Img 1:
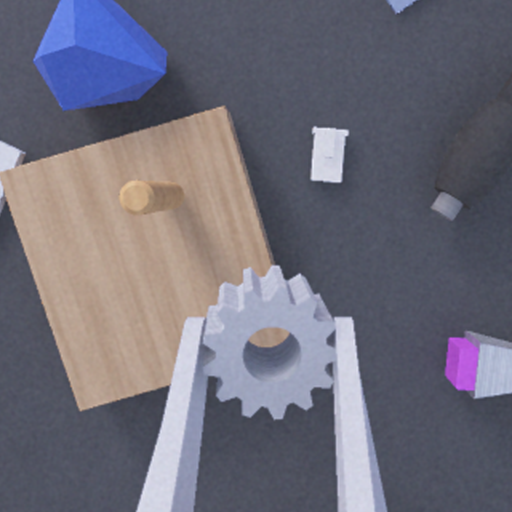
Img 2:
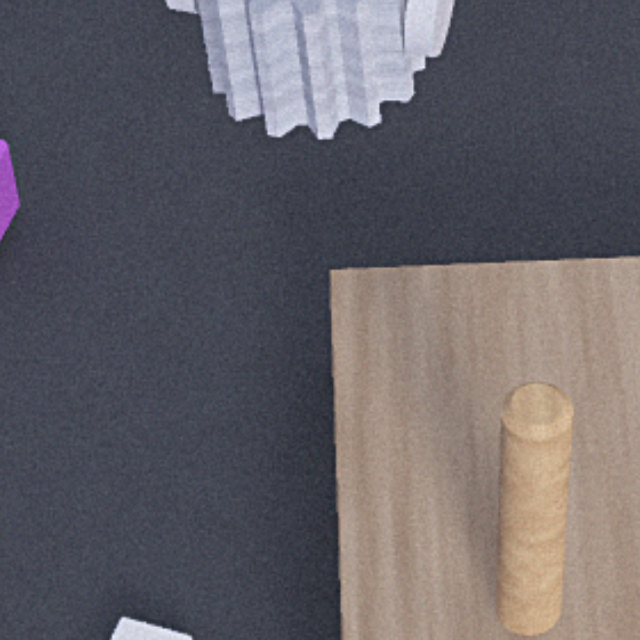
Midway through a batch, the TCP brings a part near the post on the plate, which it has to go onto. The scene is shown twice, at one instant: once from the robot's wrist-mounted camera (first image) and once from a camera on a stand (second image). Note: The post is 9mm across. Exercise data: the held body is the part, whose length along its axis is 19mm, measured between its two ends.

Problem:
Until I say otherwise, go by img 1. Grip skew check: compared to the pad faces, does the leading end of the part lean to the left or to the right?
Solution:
left

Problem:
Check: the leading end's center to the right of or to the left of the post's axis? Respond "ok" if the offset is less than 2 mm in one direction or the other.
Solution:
right

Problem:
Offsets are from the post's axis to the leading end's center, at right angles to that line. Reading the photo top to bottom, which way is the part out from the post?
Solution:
Toward the bottom

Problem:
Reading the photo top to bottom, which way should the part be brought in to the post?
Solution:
Toward the top

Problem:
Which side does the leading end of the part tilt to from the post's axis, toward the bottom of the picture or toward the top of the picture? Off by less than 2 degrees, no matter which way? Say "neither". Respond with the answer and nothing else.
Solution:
up

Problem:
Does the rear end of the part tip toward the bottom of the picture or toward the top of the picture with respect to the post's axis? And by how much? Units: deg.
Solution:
5 degrees down
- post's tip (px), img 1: (135, 198)
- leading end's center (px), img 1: (266, 323)
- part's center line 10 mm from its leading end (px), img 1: (269, 338)
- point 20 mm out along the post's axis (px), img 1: (112, 199)
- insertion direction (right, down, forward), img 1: [-0.02, -0.11, 0.99]
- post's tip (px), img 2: (537, 404)
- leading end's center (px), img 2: (318, 67)
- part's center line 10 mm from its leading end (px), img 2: (310, 4)
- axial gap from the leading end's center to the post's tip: 23.6 mm
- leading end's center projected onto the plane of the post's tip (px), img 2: (325, 194)
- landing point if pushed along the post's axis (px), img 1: (269, 302)

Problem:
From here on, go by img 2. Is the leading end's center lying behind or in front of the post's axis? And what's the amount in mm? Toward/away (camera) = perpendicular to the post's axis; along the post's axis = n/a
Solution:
34.6 mm behind
